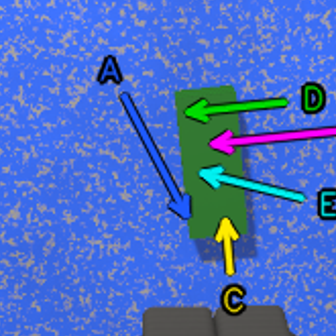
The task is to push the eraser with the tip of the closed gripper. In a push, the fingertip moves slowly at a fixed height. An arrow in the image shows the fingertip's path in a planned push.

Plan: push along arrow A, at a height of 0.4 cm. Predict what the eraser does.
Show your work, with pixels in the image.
The push goes from (124, 95) to (186, 215).
In the image, it goes mostly down.
The center of mass is at (211, 162).
The push's line passes left of the center of mass.
Pushing down, left of the center of mass, turns it counterclockwise.
Answer: It slides, and turns counterclockwise by about 10° (seen from above).
